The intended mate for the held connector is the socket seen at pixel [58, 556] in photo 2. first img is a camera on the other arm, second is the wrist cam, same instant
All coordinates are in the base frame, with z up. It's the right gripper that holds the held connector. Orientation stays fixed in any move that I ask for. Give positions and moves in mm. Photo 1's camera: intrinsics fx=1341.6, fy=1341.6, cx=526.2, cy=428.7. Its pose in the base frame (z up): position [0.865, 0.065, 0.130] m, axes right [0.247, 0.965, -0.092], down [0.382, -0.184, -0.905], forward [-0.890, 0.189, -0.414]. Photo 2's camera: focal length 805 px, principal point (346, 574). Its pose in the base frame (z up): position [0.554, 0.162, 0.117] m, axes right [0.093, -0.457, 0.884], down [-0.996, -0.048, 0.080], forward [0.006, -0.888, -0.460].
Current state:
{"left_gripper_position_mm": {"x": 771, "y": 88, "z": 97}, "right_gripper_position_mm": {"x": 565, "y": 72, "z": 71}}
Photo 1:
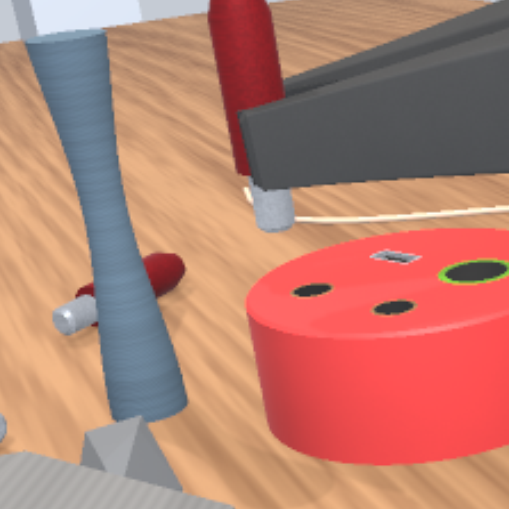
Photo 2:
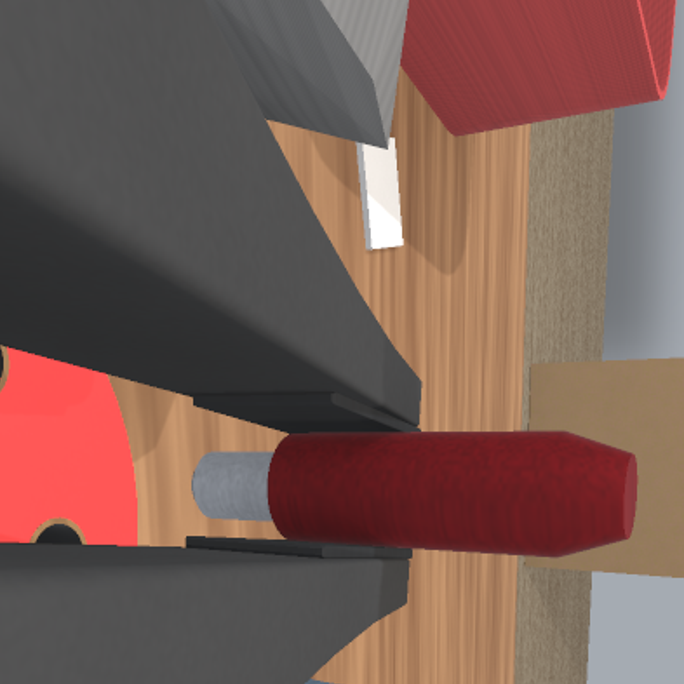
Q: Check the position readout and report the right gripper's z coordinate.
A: 71 mm

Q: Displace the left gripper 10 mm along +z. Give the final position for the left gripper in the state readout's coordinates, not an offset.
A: {"x": 771, "y": 88, "z": 107}

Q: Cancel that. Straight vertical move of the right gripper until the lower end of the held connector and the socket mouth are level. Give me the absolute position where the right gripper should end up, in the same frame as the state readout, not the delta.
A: {"x": 565, "y": 72, "z": 52}
